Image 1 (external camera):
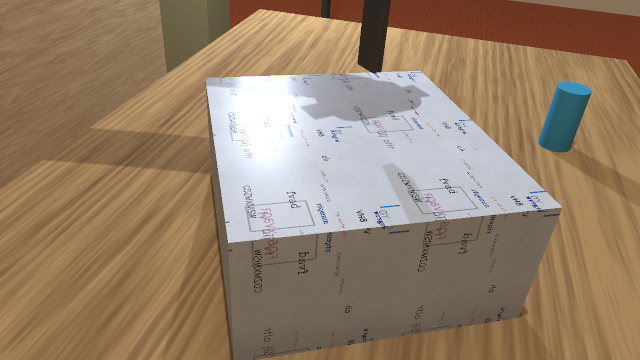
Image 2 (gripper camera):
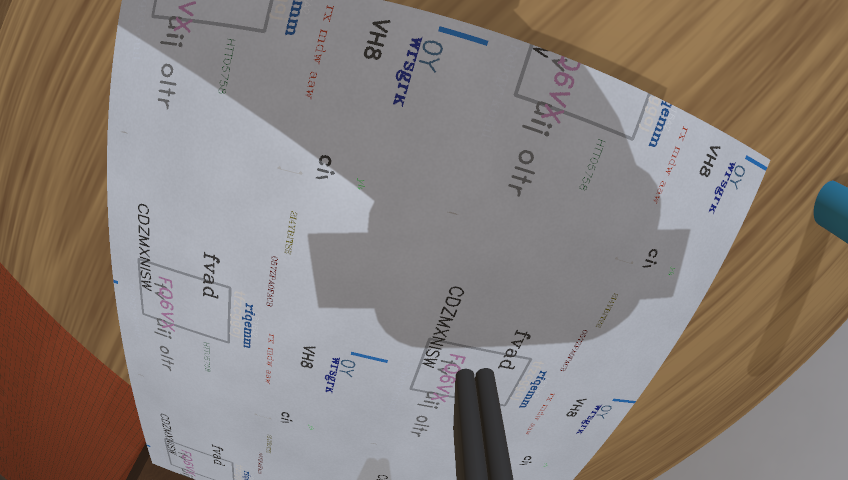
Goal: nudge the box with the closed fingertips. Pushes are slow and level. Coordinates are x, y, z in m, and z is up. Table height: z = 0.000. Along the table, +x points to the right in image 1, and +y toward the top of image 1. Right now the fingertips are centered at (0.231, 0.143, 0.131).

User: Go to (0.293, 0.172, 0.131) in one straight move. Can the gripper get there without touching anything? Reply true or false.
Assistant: true
